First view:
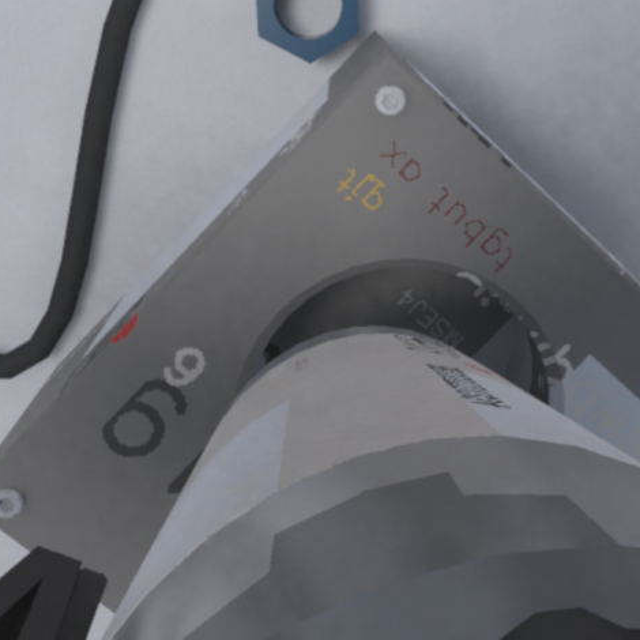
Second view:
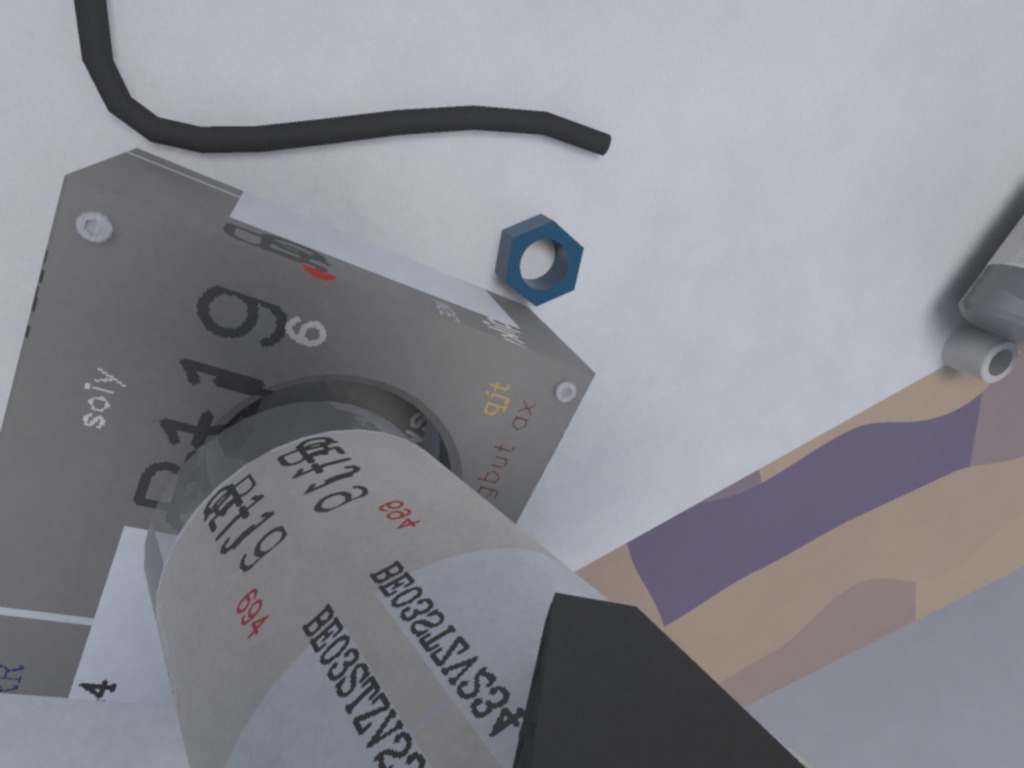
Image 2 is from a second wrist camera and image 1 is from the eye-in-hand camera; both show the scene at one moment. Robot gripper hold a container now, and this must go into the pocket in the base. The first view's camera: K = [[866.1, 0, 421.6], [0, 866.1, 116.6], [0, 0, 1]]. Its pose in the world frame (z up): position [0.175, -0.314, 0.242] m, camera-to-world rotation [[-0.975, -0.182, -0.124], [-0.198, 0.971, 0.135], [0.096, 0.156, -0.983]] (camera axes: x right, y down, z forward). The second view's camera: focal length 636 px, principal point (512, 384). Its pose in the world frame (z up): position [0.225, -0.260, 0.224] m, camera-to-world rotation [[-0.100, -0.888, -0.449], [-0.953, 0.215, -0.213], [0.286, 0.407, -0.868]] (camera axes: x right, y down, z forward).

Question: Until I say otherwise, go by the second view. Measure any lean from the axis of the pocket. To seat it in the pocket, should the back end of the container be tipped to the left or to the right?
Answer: left
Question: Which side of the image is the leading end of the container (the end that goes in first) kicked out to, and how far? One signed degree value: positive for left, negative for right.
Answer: 18°
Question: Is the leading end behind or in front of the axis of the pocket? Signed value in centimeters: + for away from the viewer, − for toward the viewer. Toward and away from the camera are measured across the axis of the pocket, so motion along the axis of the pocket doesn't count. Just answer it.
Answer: -0.37
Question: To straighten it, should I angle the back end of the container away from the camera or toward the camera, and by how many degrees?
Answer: Away from the camera, 5 degrees
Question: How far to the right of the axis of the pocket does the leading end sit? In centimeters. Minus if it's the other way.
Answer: -0.60
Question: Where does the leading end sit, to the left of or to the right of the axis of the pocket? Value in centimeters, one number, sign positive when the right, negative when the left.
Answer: -0.60
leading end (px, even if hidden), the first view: (369, 494)
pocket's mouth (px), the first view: (401, 418)
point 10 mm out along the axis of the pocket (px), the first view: (406, 452)
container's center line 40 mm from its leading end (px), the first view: (396, 602)
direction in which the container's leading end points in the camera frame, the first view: [-0.13, 0.16, 0.98]
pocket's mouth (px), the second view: (331, 497)
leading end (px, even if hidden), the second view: (299, 527)
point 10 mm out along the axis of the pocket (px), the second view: (334, 527)
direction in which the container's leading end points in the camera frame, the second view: [-0.57, -0.30, 0.77]
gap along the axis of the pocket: 1.40 cm
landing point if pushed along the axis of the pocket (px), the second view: (299, 483)
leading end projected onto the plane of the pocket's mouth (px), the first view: (365, 443)
